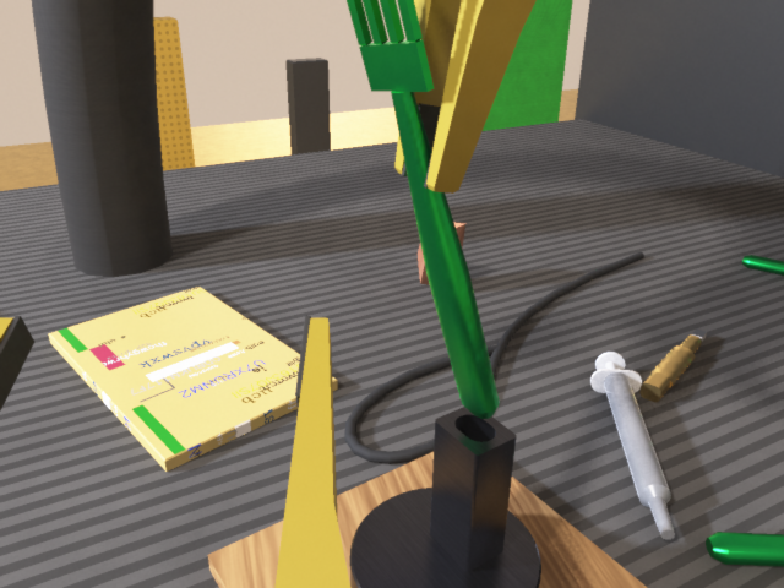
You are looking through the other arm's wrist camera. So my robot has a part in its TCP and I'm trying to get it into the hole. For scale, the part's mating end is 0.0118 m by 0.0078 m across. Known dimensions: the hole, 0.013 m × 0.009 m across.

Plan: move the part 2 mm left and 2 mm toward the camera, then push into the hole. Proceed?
No. Swing the part's top 15° right and 6° away from the camera, pivoting on its lower end. Twist it 7° clockwise, as seen from its top. Then make that move, and guide it straight in.
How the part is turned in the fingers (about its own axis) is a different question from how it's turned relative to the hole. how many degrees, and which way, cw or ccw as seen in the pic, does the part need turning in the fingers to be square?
11° cw
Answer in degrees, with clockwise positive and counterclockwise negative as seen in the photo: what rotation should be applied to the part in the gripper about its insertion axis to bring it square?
+11°
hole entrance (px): (475, 427)
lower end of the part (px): (482, 411)
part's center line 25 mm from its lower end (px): (464, 340)
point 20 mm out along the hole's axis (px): (480, 368)
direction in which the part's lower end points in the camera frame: [0.25, 0.84, 0.48]
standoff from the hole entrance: 5 mm
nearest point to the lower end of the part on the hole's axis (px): (476, 414)
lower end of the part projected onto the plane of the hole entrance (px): (481, 425)
